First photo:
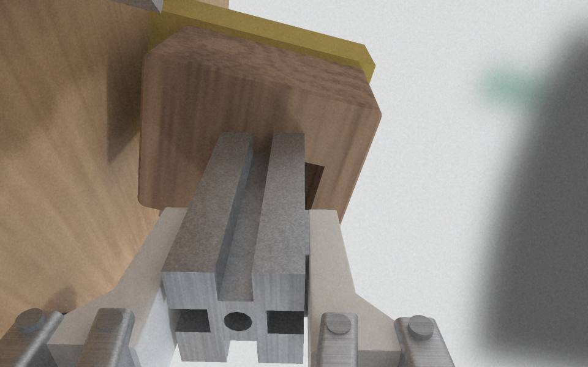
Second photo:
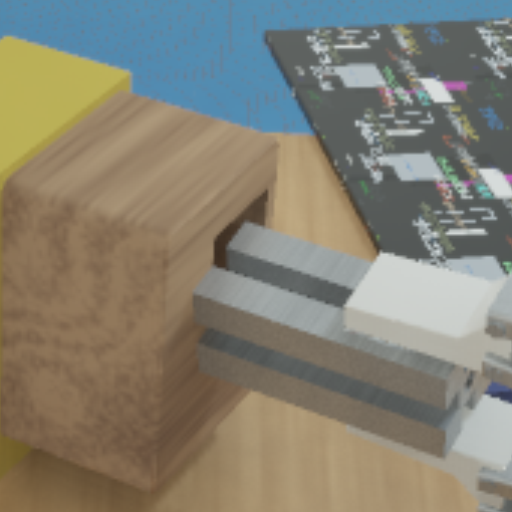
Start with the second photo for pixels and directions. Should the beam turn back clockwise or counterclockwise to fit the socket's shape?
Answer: clockwise
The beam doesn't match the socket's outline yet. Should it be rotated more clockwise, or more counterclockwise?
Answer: It should be rotated more clockwise.
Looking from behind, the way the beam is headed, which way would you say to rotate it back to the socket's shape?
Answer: Clockwise.
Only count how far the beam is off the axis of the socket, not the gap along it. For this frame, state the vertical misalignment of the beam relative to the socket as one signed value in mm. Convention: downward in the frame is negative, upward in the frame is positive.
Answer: -10.4 mm
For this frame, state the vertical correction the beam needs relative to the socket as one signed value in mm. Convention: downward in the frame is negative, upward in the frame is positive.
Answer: +10.4 mm
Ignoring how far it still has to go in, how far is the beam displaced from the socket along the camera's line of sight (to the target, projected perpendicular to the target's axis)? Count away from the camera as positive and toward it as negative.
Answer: -3.9 mm
